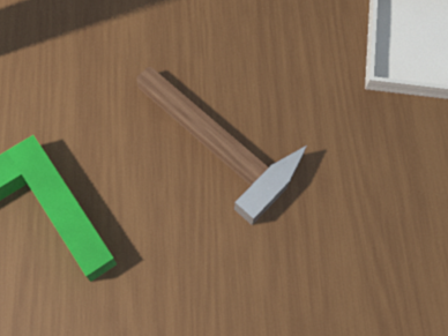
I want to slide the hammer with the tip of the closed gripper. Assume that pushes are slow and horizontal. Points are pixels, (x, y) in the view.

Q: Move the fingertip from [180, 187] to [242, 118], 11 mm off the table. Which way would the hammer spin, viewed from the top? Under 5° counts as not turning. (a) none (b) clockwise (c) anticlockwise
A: b
